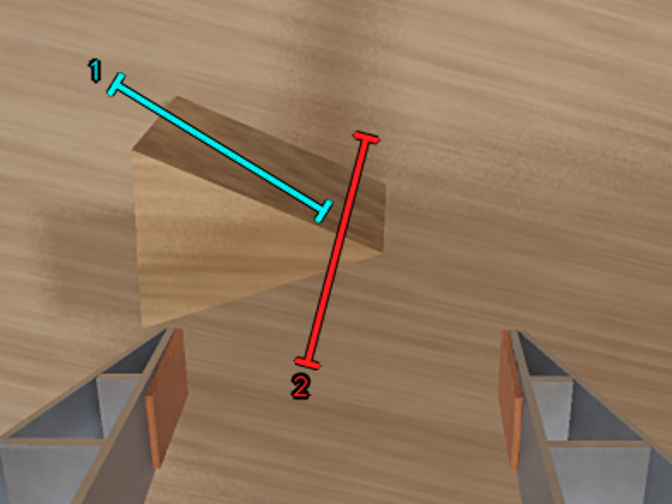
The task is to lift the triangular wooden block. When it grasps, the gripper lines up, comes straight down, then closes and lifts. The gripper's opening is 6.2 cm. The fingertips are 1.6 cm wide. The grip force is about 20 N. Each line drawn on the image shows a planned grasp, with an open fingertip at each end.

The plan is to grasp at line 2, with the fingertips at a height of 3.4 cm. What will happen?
It's held firmly, and lifts cleanly.
